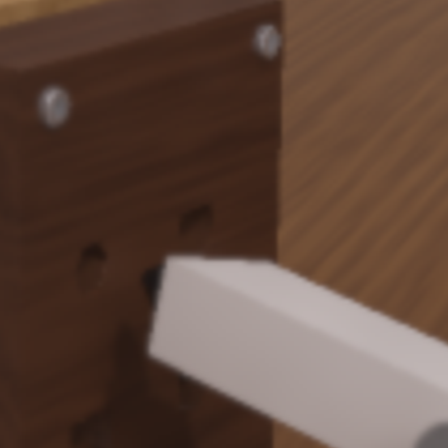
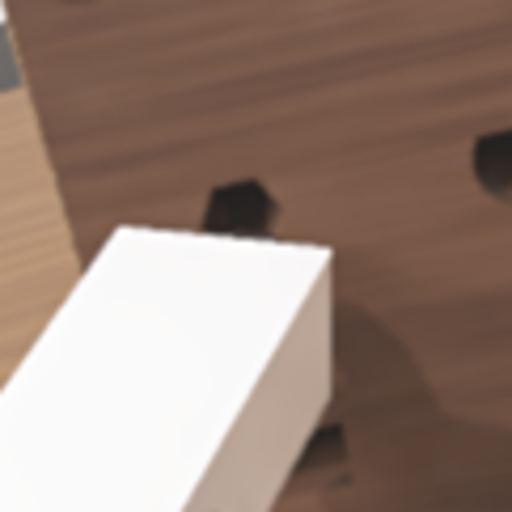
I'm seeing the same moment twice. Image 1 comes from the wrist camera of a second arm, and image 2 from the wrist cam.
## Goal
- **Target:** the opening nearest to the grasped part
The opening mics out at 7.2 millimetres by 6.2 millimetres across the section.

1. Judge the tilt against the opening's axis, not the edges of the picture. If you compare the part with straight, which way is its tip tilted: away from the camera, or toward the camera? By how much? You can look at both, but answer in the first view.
Away from the camera, 16.2 degrees
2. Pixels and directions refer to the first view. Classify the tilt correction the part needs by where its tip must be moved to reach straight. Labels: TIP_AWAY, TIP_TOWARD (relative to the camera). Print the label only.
TIP_TOWARD
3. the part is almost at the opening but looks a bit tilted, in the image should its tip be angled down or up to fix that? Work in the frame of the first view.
its tip should be angled down.
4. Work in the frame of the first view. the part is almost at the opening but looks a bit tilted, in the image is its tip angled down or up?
its tip is angled up.
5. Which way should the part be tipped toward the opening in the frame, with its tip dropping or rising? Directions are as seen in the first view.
dropping
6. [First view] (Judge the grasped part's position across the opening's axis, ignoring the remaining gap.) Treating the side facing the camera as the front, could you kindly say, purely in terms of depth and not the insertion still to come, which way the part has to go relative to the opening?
Toward the front
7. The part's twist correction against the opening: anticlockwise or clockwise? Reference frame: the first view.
The twist correction is anticlockwise.
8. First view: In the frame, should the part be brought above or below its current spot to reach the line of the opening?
Below
